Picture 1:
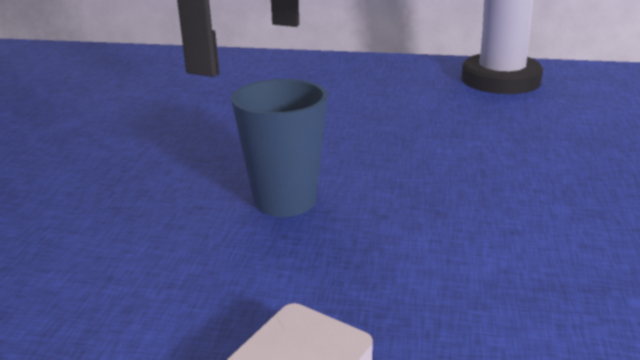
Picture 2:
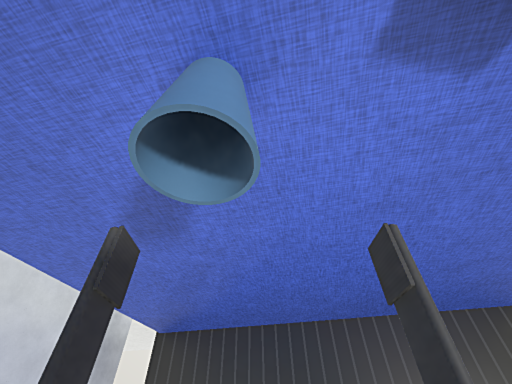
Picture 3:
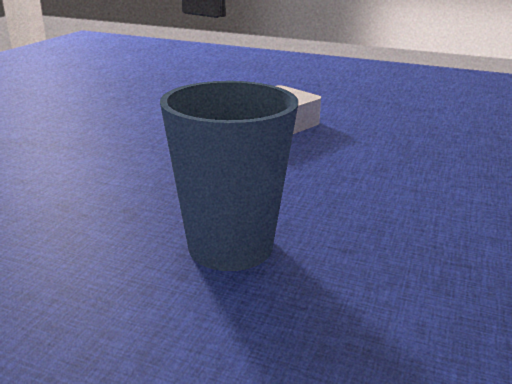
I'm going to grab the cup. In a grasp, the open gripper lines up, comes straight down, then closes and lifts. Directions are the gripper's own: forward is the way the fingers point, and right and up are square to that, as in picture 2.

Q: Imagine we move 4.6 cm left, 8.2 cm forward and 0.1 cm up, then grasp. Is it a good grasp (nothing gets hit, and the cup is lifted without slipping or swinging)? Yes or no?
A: Yes

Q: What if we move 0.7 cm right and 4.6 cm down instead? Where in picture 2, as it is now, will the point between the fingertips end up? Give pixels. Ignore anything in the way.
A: [267, 280]

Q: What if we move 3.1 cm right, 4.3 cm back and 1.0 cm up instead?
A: [359, 342]

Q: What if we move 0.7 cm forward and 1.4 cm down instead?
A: [254, 240]

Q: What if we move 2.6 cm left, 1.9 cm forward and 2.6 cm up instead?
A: [192, 165]

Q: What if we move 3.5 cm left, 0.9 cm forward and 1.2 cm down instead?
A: [184, 235]

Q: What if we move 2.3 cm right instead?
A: [306, 236]

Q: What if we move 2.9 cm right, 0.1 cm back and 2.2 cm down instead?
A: [311, 263]
